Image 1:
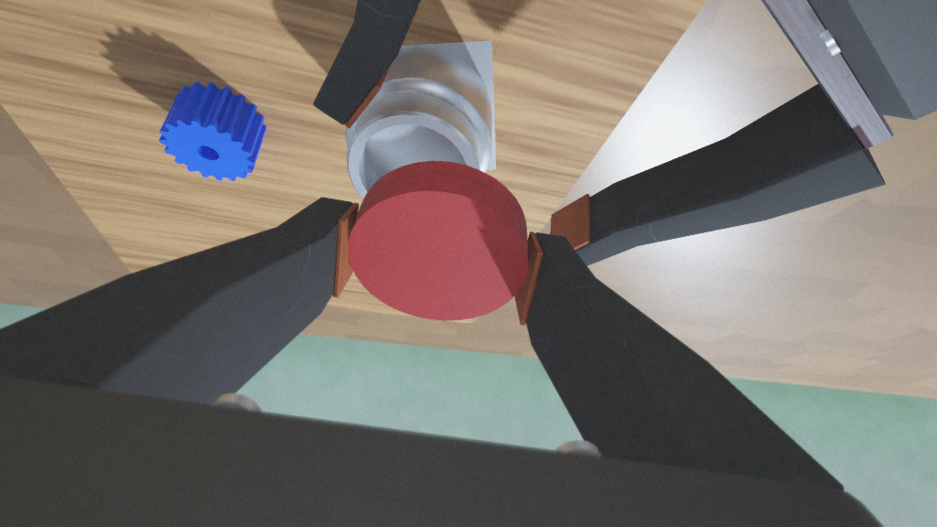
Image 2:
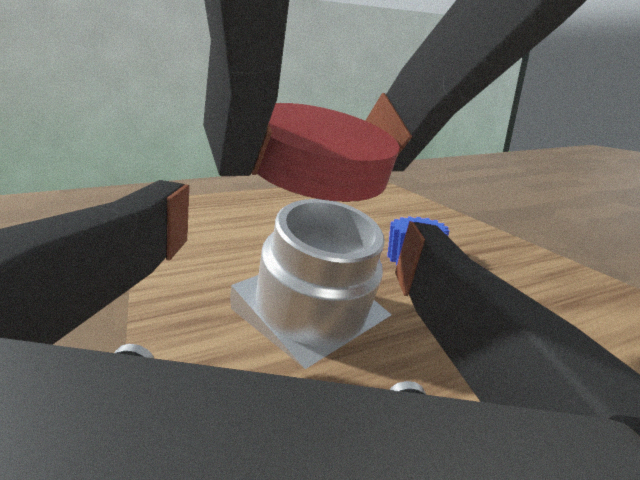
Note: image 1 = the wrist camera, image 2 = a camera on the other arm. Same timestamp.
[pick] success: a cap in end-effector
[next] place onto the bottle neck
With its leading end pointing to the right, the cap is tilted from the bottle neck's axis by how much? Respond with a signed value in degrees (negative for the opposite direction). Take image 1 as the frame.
1
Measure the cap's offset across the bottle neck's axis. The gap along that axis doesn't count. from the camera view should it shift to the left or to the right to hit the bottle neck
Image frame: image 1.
to the left
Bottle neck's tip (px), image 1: x=413, y=174
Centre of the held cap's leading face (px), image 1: x=442, y=232
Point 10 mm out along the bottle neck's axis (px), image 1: x=409, y=192
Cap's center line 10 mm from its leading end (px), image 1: x=439, y=255
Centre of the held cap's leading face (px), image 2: x=317, y=165
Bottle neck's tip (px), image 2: x=331, y=225
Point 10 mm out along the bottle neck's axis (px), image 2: x=336, y=204
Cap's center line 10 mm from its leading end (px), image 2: x=323, y=138
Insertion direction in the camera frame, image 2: [-0.19, 0.81, 0.55]
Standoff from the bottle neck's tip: 27 mm
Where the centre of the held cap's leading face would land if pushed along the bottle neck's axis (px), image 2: x=304, y=229
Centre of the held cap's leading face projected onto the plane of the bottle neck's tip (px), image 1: x=449, y=180
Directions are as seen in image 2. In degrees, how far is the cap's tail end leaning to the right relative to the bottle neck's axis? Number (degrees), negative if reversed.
1
